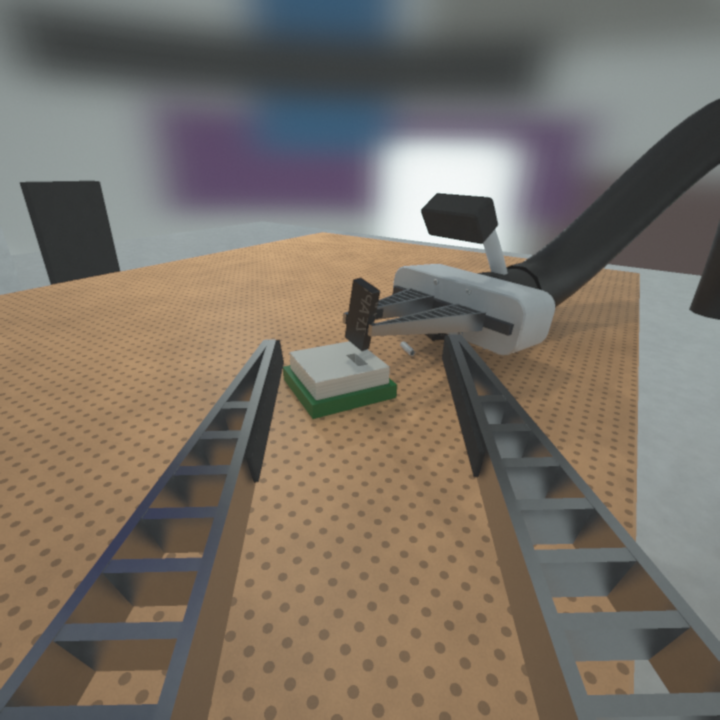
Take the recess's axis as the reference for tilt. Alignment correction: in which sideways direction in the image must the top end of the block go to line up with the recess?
Left
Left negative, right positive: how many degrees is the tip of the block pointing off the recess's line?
-7°
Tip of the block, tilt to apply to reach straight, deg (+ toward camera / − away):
13°
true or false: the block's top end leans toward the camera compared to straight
true
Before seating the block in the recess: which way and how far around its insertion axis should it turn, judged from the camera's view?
clockwise 14°
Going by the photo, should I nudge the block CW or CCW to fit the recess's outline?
Nudge it 14° CW.
